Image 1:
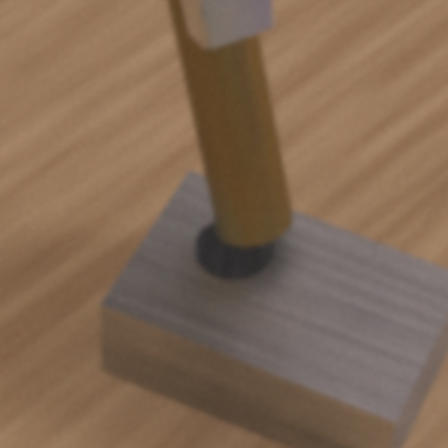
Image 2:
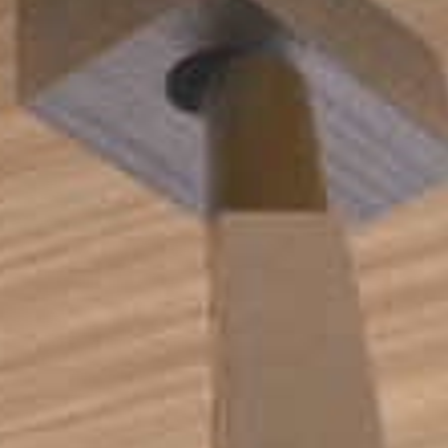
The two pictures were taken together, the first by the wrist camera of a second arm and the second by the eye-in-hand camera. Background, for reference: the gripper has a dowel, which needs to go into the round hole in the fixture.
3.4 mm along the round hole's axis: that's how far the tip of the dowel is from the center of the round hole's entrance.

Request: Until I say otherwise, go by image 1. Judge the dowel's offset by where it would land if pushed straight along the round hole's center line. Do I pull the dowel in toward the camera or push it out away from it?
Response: Pull it in toward the camera, 2 mm.
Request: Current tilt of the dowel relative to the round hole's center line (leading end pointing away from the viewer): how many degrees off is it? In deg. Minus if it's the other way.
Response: -17
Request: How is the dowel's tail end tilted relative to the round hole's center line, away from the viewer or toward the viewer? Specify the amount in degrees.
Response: 17° away
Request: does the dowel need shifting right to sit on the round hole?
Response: no
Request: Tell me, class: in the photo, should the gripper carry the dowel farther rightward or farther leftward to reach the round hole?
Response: It should carry it farther leftward.
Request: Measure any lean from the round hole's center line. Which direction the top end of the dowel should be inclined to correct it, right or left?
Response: It should be inclined to the right.
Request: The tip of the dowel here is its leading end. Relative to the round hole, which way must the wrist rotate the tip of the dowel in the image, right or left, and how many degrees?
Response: Left, 13 degrees
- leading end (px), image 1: (255, 223)
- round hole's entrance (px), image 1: (233, 248)
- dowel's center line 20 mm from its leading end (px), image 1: (233, 113)
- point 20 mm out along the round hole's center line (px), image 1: (238, 163)
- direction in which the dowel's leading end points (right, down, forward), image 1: [0.12, 0.85, 0.52]
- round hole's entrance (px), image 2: (218, 82)
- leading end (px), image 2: (256, 101)
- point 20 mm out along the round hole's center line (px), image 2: (238, 240)
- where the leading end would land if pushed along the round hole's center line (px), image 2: (253, 76)
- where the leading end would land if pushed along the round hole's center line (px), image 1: (254, 237)
